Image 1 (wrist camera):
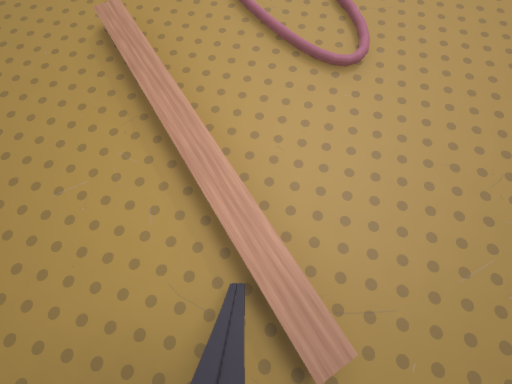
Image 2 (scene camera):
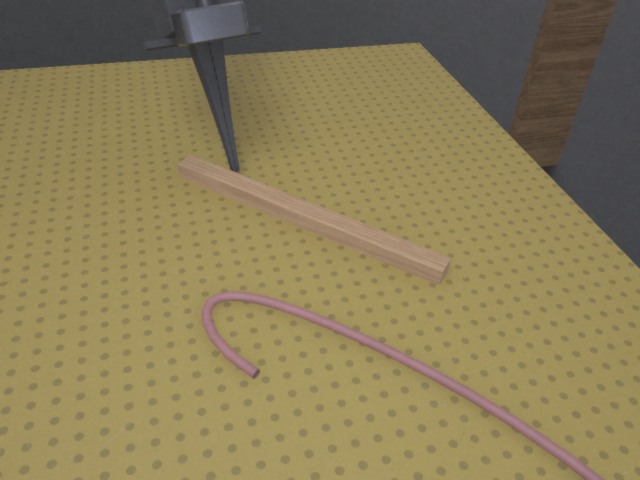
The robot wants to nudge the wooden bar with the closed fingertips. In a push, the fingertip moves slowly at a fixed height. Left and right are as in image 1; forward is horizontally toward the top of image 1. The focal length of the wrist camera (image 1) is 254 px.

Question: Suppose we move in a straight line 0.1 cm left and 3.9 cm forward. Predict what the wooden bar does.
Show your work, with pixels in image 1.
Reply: The push goes from (237, 289) to (237, 199).
In image 1, it goes mostly up.
The center of mass is at (189, 136).
The push's line passes right of the center of mass.
Pushing up, right of the center of mass, turns it counterclockwise.
Answer: It slides, and turns counterclockwise by about 5° (seen from above).
